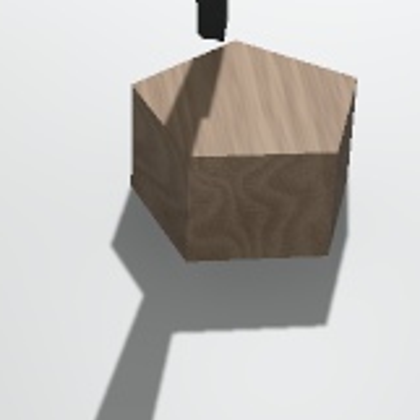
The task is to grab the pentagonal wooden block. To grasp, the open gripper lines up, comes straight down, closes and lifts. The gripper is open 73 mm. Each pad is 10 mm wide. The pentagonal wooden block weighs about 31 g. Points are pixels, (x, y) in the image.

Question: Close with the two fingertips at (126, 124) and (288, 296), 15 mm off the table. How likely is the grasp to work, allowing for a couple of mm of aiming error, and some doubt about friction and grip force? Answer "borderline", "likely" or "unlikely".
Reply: borderline
